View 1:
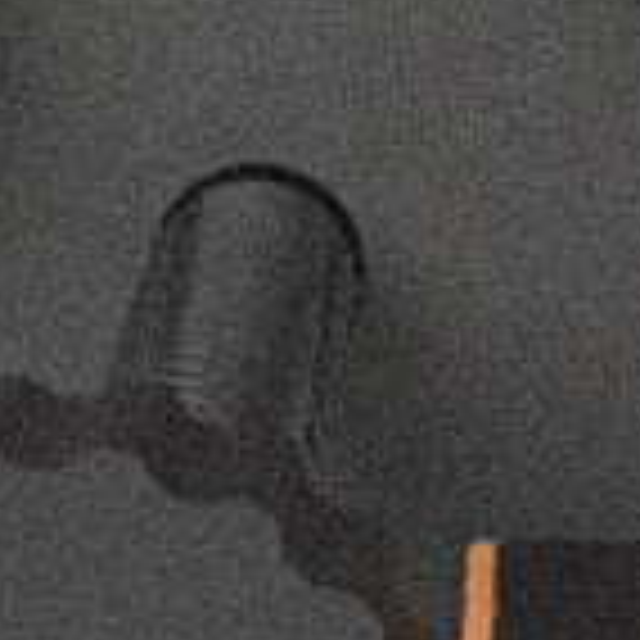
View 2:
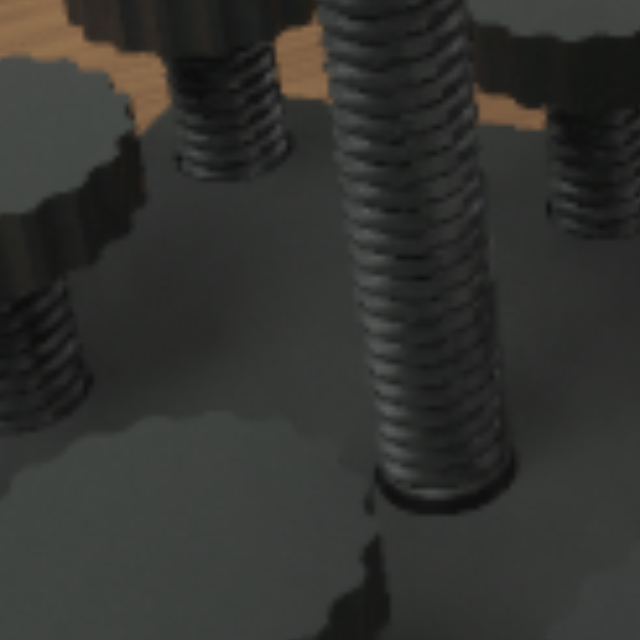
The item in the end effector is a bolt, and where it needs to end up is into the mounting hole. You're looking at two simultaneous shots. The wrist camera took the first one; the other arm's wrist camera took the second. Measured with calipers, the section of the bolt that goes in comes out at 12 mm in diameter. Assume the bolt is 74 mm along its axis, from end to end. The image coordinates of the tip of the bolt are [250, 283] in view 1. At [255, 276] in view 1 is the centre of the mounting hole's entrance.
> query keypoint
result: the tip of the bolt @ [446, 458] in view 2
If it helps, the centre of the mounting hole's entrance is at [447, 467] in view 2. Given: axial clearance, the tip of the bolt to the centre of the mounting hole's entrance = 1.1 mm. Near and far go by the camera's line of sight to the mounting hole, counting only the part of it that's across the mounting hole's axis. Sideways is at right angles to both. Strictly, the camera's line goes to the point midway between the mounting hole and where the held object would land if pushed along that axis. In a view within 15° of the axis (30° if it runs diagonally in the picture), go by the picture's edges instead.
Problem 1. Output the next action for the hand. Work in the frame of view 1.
It's lined up and straight, so push it straight in.
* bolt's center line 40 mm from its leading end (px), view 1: [154, 535]
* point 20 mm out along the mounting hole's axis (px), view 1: [214, 384]
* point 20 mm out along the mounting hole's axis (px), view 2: [424, 281]
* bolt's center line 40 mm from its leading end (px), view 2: [398, 63]
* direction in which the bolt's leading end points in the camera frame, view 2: [0.04, 0.87, 0.50]
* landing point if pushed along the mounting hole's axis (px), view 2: [448, 468]
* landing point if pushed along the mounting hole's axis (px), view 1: [252, 278]
